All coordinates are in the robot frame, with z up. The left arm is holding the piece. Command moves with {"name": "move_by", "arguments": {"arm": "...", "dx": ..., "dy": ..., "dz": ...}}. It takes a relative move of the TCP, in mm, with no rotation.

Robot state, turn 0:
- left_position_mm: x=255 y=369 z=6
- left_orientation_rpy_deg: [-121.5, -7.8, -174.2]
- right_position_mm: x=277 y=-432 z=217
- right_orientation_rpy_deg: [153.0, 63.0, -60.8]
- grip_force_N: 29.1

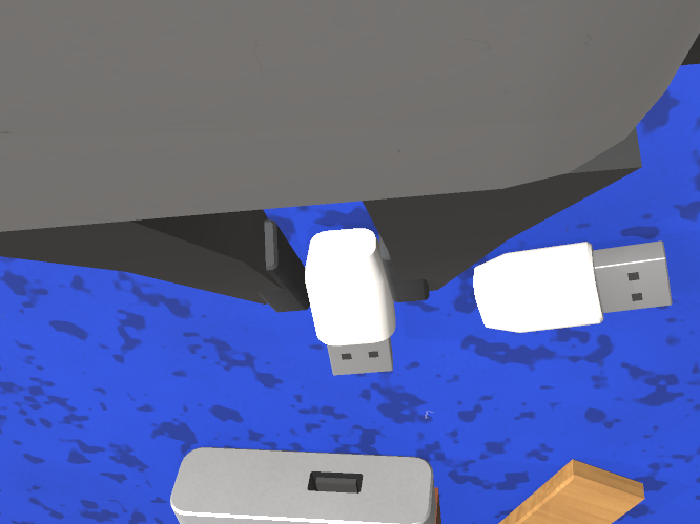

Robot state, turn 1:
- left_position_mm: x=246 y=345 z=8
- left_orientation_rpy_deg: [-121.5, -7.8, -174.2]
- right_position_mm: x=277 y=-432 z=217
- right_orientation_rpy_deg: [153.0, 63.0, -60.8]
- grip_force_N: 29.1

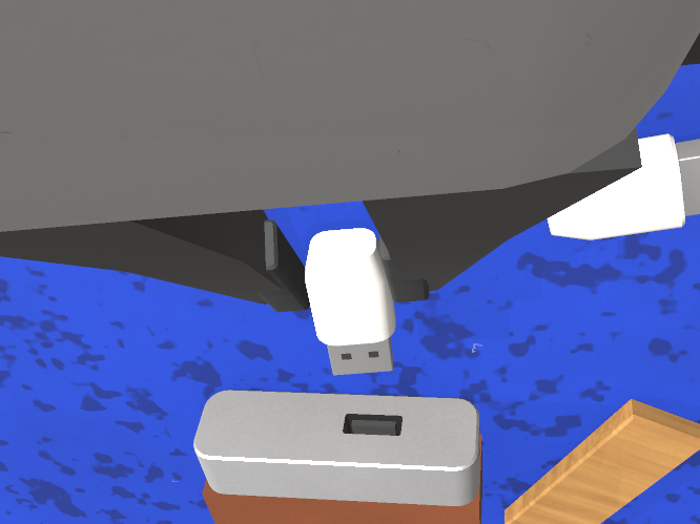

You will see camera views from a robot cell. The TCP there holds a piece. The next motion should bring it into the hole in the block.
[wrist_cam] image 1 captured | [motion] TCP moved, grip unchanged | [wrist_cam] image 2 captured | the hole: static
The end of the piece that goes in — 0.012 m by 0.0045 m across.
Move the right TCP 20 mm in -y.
{"name": "move_by", "arguments": {"arm": "right", "dx": 0, "dy": -20, "dz": 0}}
